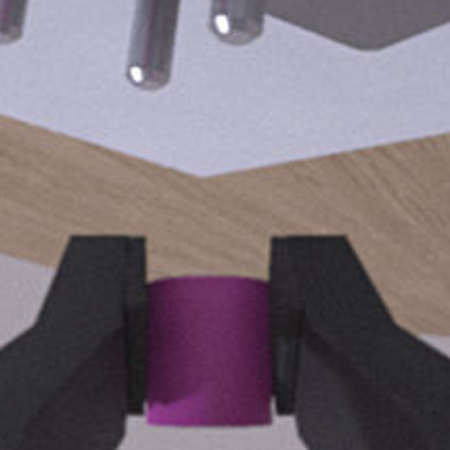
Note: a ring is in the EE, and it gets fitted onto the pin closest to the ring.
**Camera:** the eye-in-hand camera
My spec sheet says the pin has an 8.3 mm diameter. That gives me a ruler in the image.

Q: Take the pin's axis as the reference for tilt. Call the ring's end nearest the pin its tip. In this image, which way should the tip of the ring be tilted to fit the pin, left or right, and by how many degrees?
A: Right, 6.9 degrees
